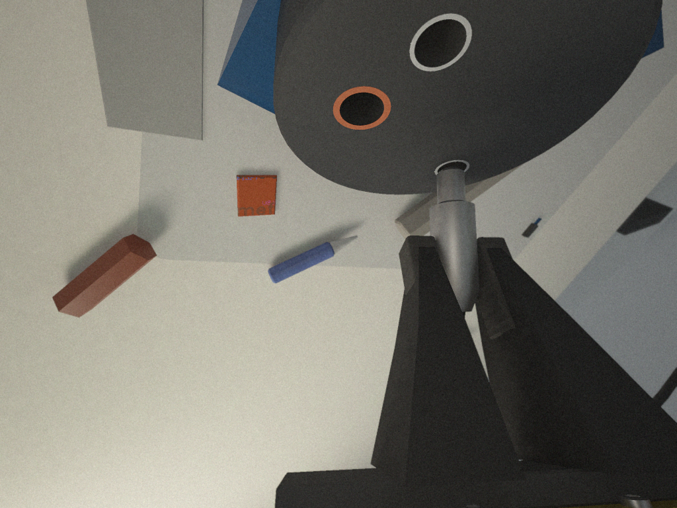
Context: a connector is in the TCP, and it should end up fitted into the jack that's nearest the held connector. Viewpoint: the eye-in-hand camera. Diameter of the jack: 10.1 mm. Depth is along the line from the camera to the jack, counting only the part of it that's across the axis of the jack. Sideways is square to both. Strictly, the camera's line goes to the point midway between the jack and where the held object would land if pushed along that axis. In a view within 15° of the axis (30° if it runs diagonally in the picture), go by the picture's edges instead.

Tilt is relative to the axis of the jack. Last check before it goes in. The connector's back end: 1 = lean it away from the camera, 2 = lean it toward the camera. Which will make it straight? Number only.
2
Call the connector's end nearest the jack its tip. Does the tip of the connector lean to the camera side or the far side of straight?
It leans to the camera side, by 7°.
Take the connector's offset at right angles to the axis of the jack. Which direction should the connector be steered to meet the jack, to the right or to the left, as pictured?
It should be steered to the right.
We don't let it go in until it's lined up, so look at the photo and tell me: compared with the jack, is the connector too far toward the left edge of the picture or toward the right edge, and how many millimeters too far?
Toward the left edge, 1 mm
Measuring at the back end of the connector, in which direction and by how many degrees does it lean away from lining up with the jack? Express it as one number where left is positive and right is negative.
+4°
